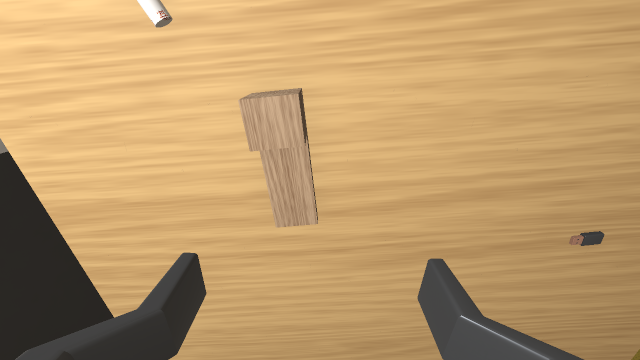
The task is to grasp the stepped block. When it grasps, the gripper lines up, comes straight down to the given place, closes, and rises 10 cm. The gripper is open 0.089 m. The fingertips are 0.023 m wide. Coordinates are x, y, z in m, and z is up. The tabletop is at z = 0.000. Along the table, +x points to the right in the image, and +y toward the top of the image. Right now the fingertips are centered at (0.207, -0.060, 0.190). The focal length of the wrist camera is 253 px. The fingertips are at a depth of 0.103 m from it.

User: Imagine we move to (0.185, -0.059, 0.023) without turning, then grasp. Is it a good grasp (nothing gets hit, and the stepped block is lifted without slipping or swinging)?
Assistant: Yes.
